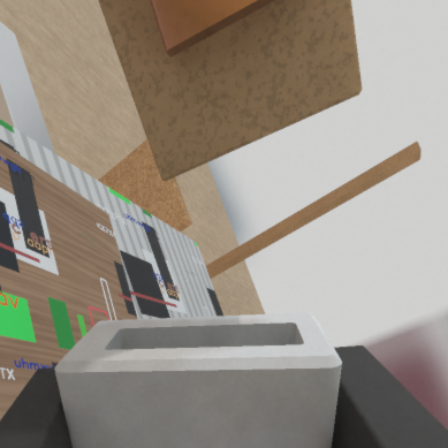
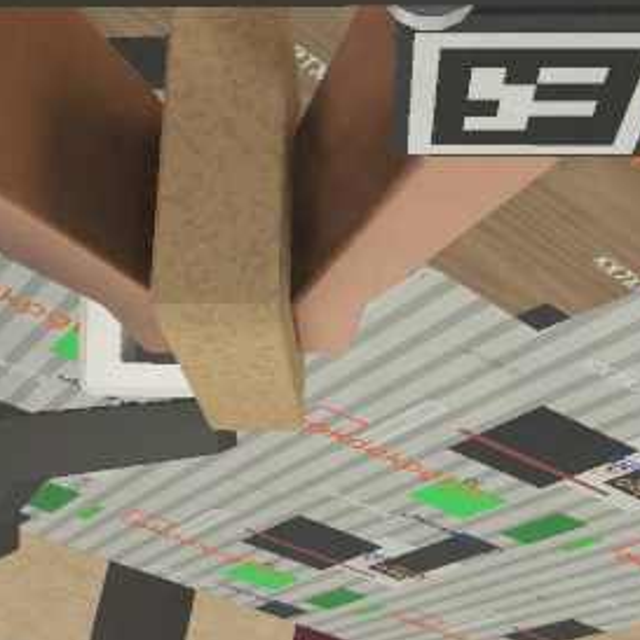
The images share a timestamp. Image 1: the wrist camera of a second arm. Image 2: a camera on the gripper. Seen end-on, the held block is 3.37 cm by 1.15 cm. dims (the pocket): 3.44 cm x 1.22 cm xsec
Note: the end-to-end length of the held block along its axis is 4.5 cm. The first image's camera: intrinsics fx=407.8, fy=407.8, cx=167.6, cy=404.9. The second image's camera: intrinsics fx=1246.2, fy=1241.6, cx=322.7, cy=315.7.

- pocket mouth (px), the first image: (202, 335)
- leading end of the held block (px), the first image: (253, 140)
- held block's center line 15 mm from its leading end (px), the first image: (228, 37)
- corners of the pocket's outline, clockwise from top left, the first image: (120, 328), (295, 322), (305, 344), (103, 350)
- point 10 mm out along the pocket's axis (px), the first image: (200, 279)
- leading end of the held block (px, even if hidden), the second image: (261, 302)
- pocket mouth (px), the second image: (163, 250)
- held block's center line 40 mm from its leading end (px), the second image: (227, 164)
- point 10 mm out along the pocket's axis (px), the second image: (157, 243)
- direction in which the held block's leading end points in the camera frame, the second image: [0.04, 0.33, 0.94]
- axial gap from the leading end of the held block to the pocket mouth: 30.5 mm
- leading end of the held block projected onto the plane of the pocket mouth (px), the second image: (263, 313)
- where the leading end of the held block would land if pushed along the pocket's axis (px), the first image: (251, 310)

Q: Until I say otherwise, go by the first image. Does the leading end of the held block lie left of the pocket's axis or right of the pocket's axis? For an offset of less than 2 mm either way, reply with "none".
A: right

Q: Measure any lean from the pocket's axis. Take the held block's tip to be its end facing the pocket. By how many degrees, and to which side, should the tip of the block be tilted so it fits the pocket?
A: 17° to the left

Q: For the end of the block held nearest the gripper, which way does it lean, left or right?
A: left

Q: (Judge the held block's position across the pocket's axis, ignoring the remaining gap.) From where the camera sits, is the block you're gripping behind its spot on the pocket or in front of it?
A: Behind

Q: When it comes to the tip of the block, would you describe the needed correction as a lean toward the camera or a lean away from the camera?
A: Toward

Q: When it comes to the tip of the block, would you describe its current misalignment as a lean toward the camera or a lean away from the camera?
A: Away

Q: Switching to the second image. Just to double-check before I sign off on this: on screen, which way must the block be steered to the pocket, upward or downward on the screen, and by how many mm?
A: Upward, 9.6 mm

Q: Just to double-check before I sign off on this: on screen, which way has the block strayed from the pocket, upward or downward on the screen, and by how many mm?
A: Downward, 9.6 mm

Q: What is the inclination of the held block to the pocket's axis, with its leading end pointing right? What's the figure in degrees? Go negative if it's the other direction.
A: 4

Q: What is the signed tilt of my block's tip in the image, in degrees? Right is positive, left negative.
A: 4°
